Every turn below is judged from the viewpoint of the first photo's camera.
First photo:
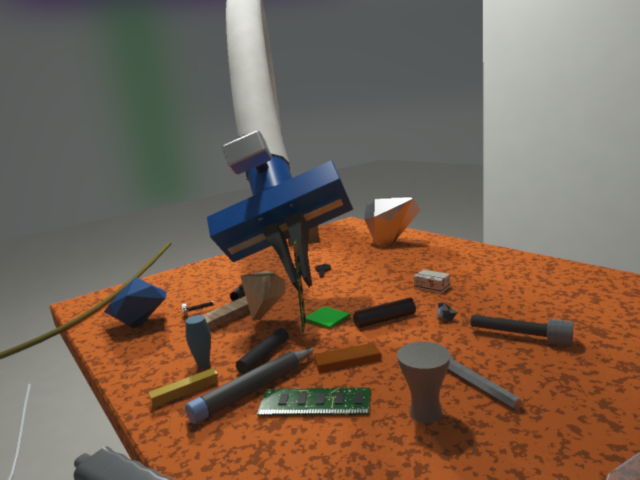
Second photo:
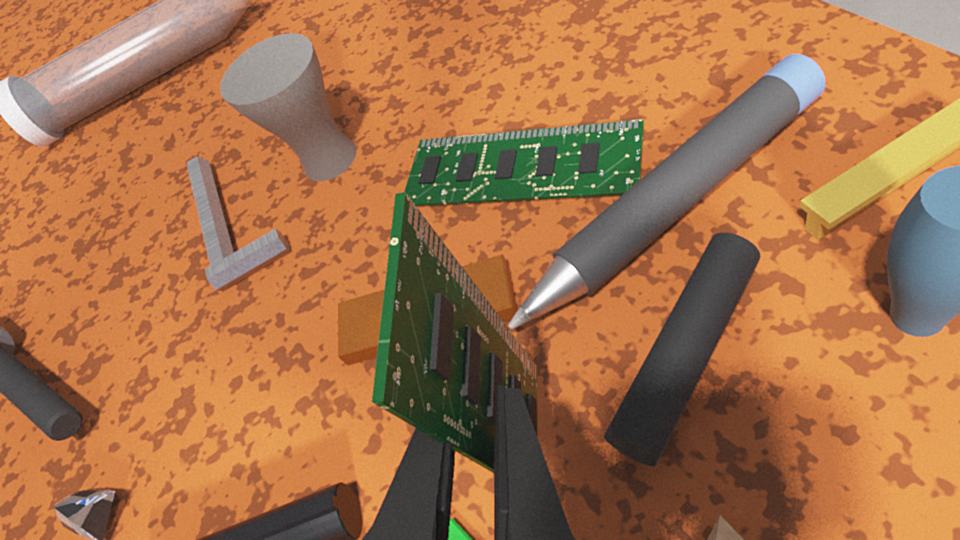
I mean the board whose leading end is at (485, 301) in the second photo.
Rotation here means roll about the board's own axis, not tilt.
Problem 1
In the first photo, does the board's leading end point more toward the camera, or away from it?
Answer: toward

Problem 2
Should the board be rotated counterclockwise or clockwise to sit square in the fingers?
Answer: counterclockwise
